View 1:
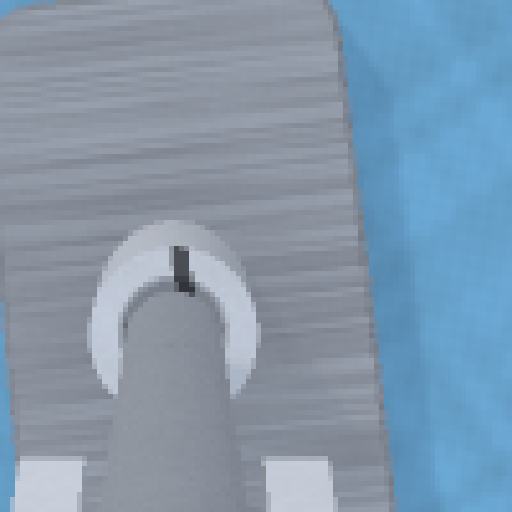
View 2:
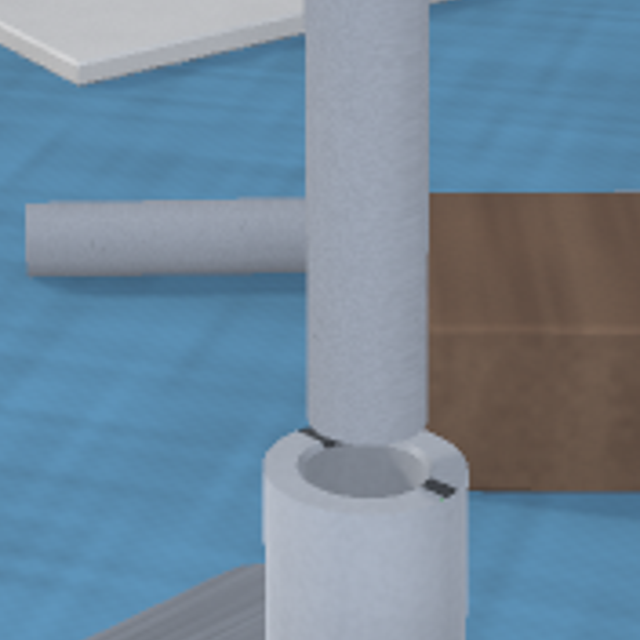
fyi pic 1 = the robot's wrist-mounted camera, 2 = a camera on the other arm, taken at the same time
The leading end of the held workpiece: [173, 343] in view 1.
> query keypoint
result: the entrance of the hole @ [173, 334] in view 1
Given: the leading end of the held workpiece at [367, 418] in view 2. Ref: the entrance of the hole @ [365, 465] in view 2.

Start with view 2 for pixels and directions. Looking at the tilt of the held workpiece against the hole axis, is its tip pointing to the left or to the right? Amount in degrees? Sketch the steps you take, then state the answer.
Tip at [367, 418]
30 mm back along its center line: [366, 76]
If it were straight, that would be at [367, 76]
The difference has a component of 0.4 px to the left
At about 12.87 px/mm, that's 0.4 / 12.87 = 0.0 mm
Its tail end leans asin(0.0 / 30) = 0° that way
So: 0°
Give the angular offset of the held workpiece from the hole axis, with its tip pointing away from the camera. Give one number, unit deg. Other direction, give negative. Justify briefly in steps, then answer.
Tip at [367, 418]
30 mm back along its center line: [366, 76]
If it were straight, that would be at [367, 76]
The difference has a component of 0.2 px further from the camera
At about 4.25 px/mm, that's 0.2 / 4.25 = 0.0 mm
Its tail end leans asin(0.0 / 30) = 0° that way
So: 0
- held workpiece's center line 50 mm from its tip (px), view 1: [173, 427]
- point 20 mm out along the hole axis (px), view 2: [365, 244]
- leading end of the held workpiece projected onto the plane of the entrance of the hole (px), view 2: [367, 467]
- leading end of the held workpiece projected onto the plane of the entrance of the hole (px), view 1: [173, 337]
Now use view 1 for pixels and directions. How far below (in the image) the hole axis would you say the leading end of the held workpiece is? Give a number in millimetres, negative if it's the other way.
0.3
